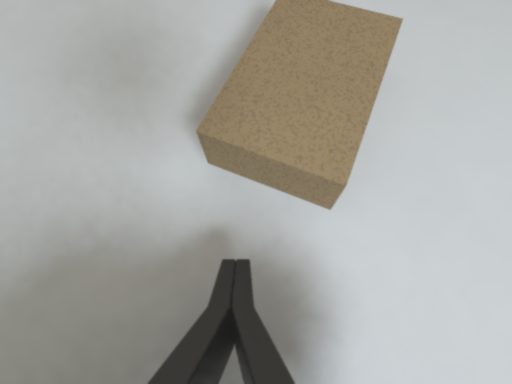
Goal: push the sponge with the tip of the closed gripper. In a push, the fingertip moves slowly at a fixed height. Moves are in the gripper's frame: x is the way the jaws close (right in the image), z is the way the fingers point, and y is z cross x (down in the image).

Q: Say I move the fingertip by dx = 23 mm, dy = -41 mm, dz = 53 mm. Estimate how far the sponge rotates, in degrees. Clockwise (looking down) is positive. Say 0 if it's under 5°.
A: 0
